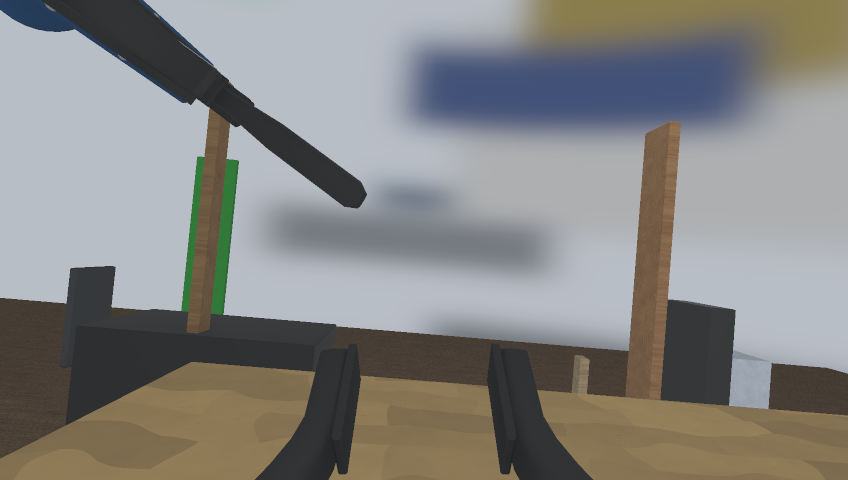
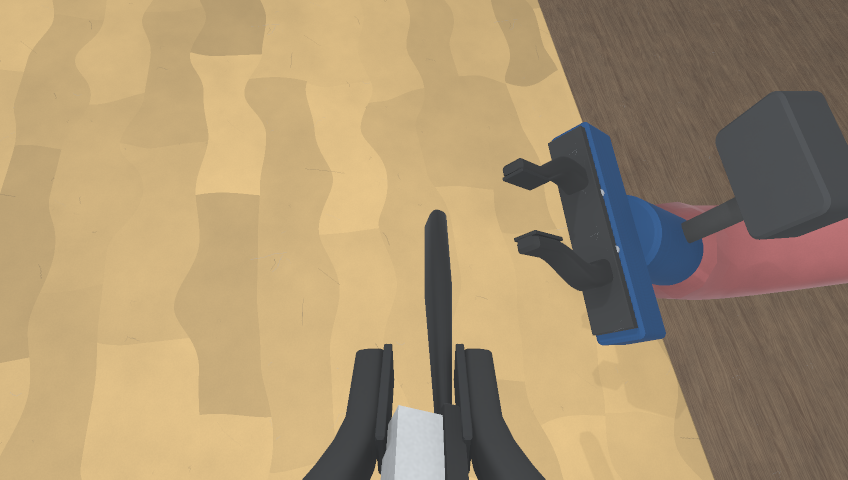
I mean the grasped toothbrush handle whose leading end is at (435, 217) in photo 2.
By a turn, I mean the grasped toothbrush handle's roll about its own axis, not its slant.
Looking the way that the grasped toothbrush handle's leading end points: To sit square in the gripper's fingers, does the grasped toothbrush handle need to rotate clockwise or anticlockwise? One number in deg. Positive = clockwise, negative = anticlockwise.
-20
